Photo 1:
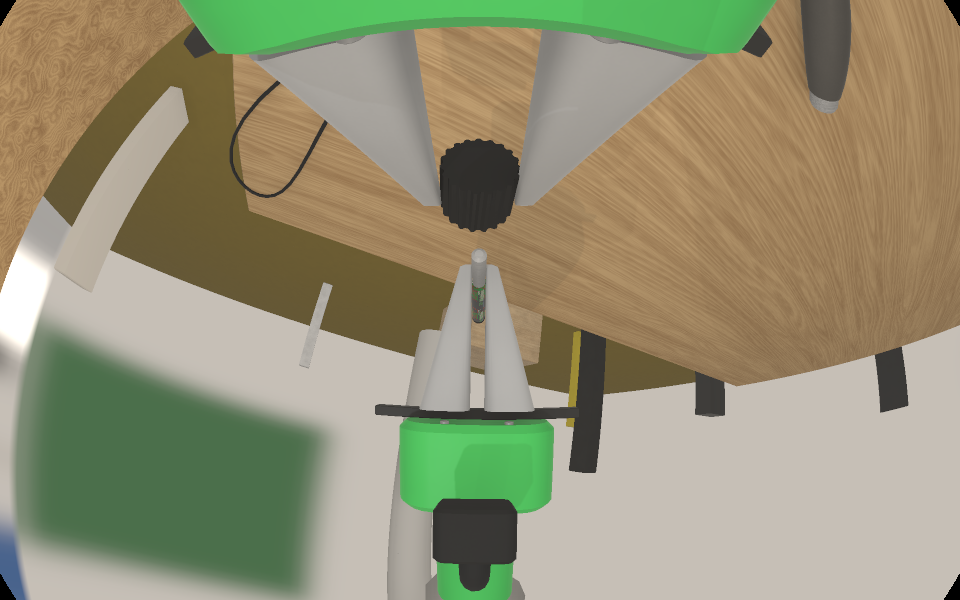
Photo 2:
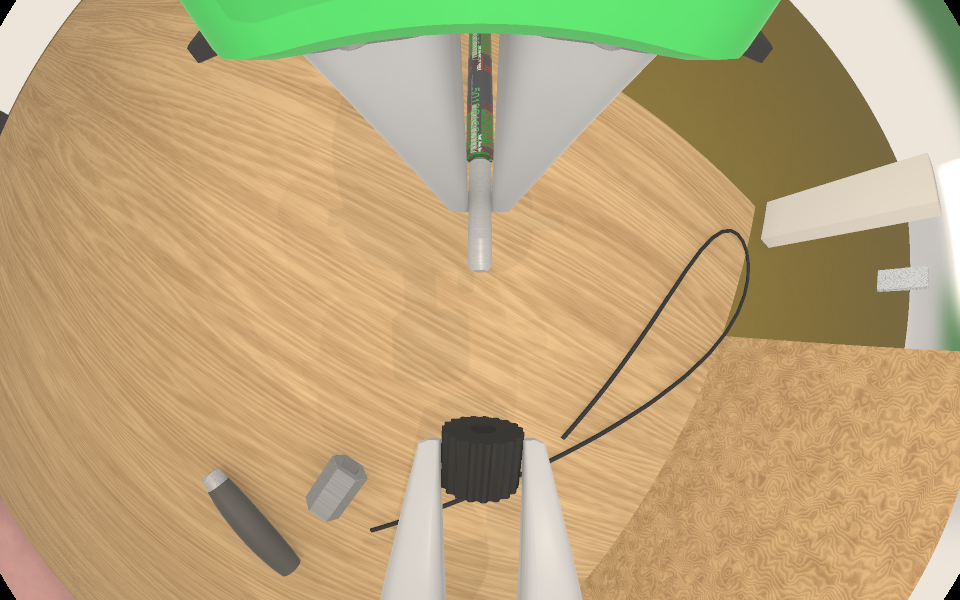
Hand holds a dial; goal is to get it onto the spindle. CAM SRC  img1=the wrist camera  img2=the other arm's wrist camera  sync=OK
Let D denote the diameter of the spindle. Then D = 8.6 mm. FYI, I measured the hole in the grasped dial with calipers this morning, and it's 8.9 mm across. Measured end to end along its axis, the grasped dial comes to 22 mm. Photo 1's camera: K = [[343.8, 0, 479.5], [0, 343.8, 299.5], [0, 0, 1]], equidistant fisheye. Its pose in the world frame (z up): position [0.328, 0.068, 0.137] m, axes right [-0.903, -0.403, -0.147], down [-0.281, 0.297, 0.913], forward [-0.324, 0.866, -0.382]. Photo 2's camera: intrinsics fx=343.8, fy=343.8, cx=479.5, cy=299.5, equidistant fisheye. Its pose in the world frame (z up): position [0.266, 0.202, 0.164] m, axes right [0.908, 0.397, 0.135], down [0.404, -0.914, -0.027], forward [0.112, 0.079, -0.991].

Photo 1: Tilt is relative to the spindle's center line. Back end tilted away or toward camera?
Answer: away

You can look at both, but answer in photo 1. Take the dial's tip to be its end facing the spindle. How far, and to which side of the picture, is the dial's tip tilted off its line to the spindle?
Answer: 4° to the left

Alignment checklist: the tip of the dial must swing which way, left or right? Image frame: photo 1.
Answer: right

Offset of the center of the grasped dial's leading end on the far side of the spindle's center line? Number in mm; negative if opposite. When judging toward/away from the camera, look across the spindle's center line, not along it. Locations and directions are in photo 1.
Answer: -3.6

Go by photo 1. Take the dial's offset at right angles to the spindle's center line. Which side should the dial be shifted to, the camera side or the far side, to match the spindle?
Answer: The far side, 3.6 mm.
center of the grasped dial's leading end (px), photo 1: [476, 203]
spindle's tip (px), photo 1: [479, 253]
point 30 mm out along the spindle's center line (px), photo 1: [479, 226]
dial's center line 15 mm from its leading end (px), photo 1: [479, 177]
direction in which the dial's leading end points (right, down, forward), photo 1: [-0.07, 0.39, 0.92]
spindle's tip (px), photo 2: [479, 271]
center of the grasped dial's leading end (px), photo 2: [483, 428]
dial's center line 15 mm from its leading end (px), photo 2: [480, 467]
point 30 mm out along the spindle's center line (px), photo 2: [479, 356]
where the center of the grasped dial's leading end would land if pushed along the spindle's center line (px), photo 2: [483, 269]
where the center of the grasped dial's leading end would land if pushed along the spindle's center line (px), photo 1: [476, 259]

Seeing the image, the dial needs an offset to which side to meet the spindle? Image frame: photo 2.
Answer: The left
